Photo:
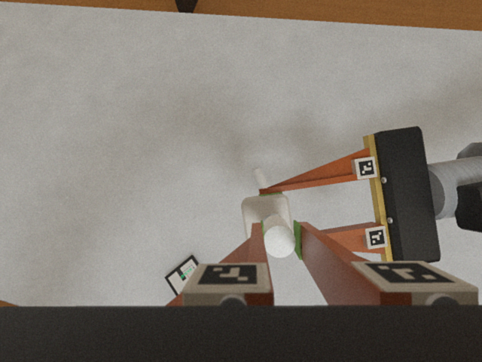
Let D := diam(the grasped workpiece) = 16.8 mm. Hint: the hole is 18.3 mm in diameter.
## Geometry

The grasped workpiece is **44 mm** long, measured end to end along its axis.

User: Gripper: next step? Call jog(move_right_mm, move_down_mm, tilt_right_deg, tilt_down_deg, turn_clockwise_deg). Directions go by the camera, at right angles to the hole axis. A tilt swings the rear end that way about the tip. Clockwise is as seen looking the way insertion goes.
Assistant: jog(0.3, 2.6, 2, 0, 0)
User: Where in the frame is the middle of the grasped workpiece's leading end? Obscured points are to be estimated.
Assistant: [275, 227]
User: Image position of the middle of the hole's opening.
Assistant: [273, 225]
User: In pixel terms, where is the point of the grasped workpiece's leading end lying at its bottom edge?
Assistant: [275, 238]
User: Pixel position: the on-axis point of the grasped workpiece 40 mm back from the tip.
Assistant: [278, 240]
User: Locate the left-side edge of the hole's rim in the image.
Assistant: [261, 225]
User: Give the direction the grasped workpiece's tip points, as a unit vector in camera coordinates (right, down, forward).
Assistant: [0.09, 0.00, 1.00]
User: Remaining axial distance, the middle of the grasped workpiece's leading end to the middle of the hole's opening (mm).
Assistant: Can't tell exactly when looking along the axis: about 15 to 37 mm. A look from the side would settle it.
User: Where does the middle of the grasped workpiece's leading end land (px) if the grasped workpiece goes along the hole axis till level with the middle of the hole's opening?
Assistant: [272, 222]
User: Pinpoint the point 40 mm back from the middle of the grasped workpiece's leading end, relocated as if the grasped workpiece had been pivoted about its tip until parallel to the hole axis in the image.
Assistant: [281, 240]
